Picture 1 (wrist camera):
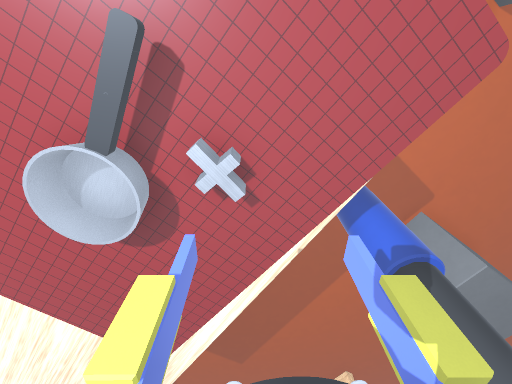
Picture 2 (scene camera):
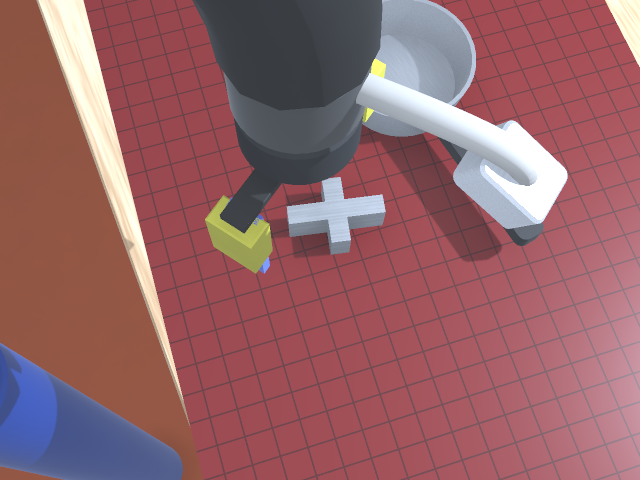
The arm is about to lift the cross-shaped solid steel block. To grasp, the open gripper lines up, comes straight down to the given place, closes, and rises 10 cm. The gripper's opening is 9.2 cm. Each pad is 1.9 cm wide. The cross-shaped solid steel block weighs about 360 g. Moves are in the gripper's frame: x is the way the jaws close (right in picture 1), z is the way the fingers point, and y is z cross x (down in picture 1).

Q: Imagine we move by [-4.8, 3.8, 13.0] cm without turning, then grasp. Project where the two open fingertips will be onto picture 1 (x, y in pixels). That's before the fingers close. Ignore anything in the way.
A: [181, 200] and [260, 201]

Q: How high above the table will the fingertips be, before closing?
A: 1.8 cm

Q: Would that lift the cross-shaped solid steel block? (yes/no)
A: no
